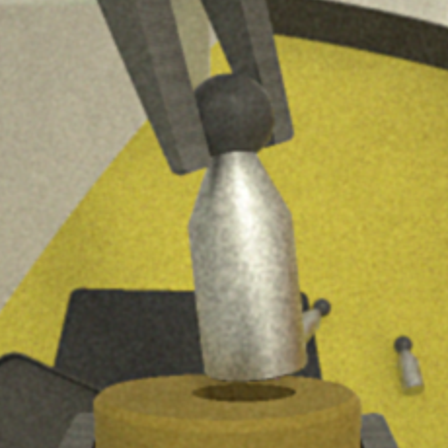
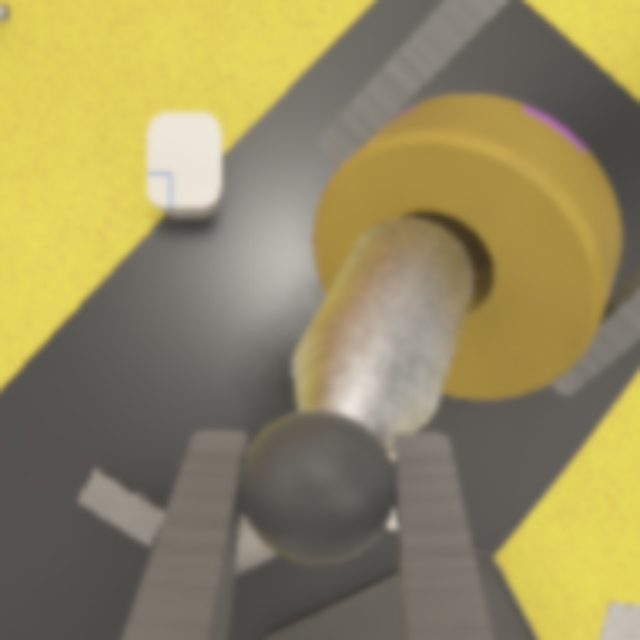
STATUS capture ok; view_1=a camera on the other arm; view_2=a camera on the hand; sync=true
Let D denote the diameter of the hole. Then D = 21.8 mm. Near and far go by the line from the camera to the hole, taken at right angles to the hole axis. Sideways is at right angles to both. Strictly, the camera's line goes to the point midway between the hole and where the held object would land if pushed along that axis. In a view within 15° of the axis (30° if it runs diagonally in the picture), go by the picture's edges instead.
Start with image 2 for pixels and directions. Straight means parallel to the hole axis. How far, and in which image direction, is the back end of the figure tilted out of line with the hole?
7° to the right
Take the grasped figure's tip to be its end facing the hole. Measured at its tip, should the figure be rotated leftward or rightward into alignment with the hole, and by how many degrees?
Rightward, 7°
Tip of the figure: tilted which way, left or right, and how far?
7° to the left
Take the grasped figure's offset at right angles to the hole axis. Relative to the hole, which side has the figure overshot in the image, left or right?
Left
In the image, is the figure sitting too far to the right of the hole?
No
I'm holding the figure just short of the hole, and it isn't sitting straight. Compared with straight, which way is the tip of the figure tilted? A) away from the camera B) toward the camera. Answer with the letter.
A
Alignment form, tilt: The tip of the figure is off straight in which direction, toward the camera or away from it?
The tip is off straight by 6° away from the camera.
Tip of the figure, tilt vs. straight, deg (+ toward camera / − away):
-6°
